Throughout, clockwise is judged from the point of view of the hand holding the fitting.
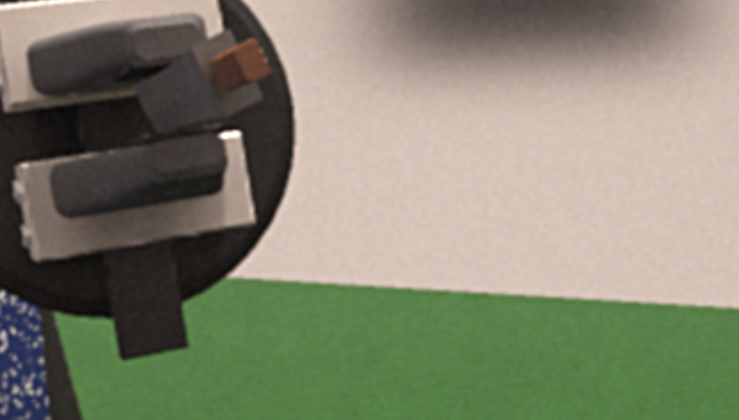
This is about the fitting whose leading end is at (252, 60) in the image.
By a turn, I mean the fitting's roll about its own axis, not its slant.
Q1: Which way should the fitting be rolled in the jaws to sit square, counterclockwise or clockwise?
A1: counterclockwise
